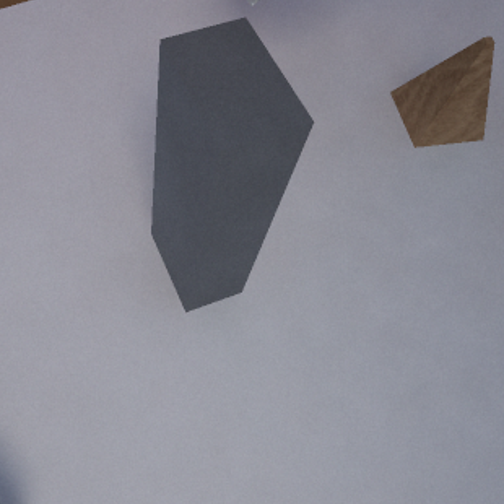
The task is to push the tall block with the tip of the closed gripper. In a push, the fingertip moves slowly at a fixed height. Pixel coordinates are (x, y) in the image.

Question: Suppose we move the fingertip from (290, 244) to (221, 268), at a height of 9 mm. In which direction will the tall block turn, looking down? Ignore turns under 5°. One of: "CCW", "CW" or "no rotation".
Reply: CW
